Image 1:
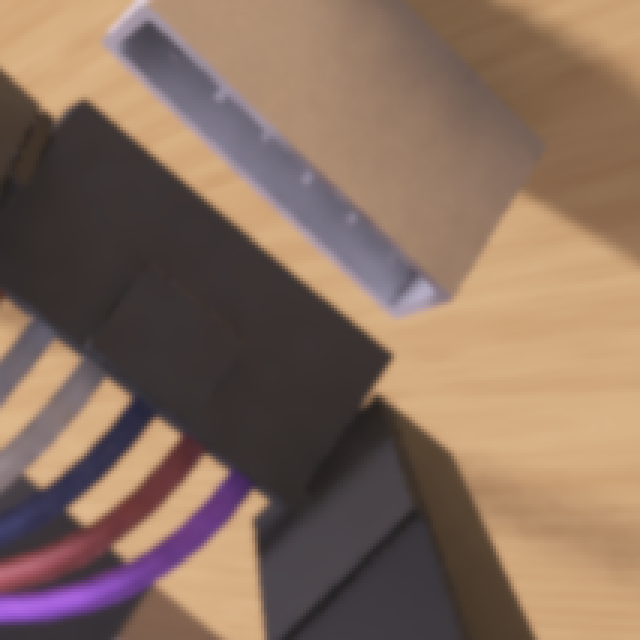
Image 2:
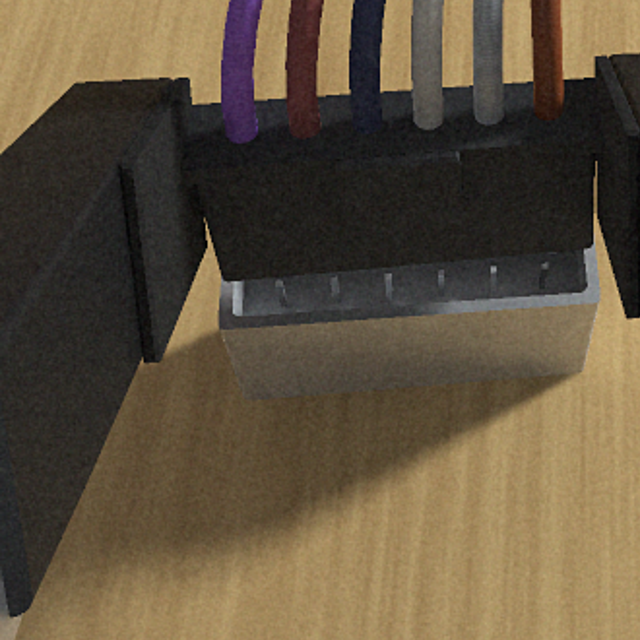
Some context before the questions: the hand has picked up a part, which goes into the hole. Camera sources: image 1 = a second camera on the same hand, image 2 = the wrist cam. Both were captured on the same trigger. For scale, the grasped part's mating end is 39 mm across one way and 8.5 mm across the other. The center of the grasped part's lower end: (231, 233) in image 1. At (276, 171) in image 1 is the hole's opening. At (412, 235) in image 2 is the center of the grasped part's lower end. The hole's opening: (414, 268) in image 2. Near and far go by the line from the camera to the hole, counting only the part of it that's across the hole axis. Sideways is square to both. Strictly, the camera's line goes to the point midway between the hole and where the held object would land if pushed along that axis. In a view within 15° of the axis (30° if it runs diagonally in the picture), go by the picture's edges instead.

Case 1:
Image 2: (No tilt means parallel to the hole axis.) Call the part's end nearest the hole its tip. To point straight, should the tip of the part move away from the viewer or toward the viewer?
away
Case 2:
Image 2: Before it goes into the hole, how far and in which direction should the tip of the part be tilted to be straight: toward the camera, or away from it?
13° away from the camera
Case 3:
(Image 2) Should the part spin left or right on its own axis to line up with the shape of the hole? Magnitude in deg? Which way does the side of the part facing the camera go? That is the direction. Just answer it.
0°
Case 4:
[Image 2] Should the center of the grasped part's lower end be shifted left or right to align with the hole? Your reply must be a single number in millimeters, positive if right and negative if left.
0
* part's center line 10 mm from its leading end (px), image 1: (170, 317)
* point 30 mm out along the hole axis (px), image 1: (102, 409)
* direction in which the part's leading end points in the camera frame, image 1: [0.53, -0.77, 0.35]
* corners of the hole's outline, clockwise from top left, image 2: (236, 244), (581, 224), (588, 292), (231, 317)
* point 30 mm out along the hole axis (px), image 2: (408, 132)
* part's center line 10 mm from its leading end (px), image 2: (404, 174)
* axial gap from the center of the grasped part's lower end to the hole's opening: 8 mm
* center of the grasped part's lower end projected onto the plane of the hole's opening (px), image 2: (413, 268)
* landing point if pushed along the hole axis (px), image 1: (276, 172)
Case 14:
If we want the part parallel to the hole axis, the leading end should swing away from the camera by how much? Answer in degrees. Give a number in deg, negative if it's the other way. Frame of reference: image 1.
13
